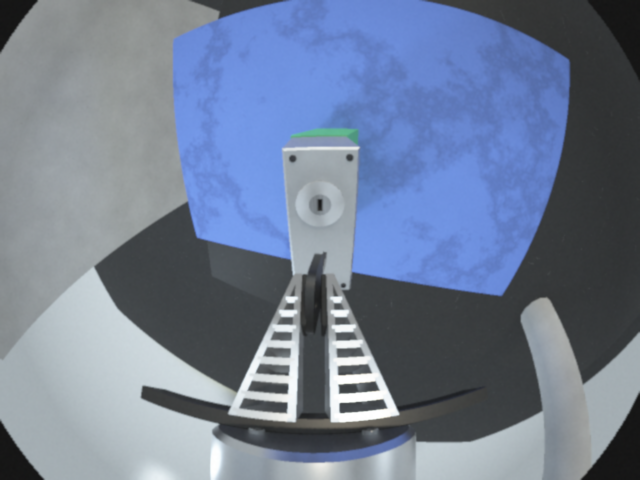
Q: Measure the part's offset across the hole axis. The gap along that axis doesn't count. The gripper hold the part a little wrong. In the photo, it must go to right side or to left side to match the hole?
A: Left side
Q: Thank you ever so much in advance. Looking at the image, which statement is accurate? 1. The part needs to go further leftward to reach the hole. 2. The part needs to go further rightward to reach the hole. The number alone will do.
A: 1
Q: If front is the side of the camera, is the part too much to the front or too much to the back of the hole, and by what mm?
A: Too much to the back, 25.8 mm.
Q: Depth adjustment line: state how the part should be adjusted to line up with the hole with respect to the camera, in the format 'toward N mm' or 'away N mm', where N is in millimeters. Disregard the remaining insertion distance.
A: toward 25.8 mm
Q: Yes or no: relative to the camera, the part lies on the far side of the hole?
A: Yes
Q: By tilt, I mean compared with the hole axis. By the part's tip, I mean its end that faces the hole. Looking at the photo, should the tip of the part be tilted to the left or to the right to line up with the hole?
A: To the left.
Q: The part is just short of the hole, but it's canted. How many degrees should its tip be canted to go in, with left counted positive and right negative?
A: +7°
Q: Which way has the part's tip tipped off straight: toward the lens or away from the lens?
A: Away from the lens, by 14°.
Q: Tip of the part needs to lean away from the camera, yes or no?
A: No
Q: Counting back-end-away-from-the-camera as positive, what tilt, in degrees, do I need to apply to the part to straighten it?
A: 14 degrees
